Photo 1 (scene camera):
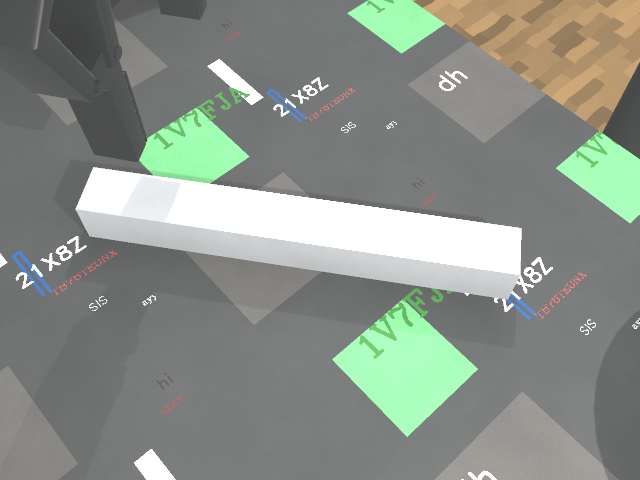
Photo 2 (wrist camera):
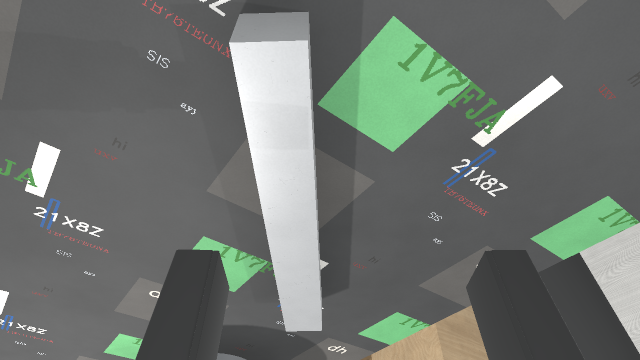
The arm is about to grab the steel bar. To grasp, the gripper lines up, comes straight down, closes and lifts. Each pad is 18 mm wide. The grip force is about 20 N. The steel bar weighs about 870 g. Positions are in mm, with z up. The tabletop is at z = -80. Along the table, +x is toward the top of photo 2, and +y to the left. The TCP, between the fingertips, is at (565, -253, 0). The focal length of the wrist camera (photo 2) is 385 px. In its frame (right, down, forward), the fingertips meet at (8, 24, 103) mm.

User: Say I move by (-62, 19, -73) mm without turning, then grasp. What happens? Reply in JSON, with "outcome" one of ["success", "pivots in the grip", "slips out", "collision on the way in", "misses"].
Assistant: {"outcome": "success"}

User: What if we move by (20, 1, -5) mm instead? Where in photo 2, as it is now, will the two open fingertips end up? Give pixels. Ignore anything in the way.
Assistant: (211, 204) and (486, 205)

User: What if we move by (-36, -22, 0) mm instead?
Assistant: (310, 329) and (511, 328)

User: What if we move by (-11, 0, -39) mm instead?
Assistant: (248, 194) and (433, 195)

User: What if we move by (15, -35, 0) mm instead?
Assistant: (362, 234) and (636, 234)

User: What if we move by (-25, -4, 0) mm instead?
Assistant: (250, 313) and (464, 313)

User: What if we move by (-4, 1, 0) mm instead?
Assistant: (221, 276) and (465, 276)
